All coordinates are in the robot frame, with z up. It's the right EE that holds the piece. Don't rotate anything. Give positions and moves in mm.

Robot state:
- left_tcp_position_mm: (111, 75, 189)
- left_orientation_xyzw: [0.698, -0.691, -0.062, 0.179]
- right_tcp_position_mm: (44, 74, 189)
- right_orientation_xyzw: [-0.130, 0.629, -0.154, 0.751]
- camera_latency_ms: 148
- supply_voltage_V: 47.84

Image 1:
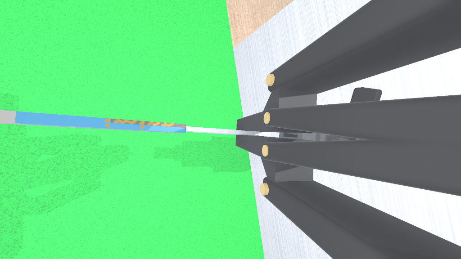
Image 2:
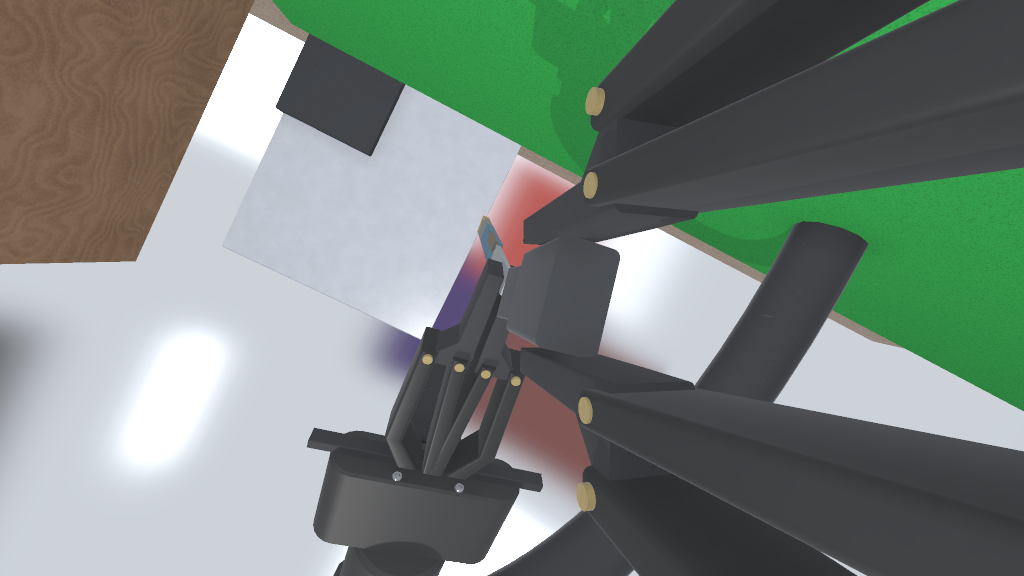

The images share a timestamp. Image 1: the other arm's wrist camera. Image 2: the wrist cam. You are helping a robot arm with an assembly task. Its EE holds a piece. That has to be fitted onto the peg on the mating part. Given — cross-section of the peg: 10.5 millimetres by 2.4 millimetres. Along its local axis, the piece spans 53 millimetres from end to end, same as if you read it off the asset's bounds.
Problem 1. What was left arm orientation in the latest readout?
[0.698, -0.691, -0.062, 0.179]
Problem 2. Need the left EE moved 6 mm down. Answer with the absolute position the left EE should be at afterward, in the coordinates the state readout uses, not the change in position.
(111, 75, 183)
